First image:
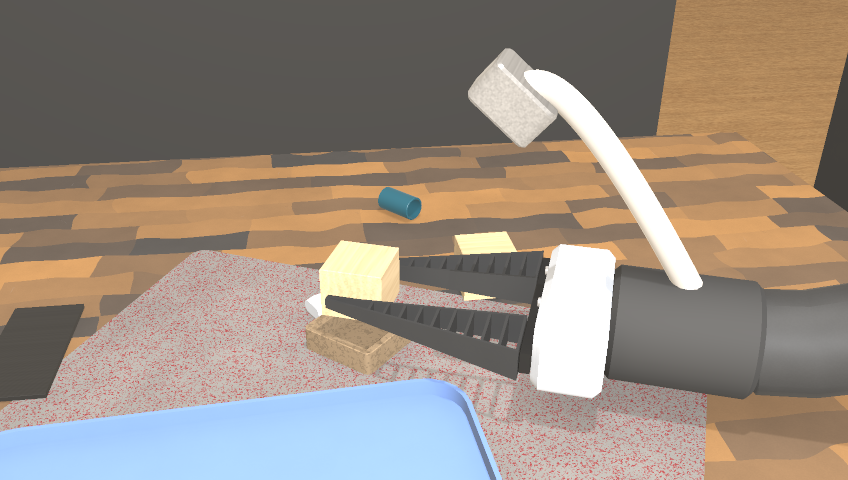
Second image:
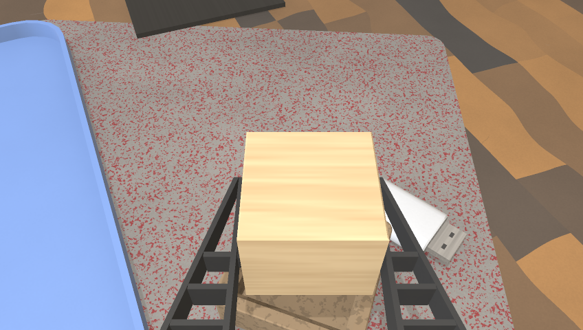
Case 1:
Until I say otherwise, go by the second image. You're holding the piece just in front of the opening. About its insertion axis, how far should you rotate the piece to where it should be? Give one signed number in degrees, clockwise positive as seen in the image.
+20°

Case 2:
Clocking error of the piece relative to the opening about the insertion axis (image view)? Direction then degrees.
CCW 20 deg

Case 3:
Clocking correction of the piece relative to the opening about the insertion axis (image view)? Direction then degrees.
CW 20 deg

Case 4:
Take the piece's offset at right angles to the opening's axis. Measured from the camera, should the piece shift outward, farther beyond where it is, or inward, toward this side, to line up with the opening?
Outward
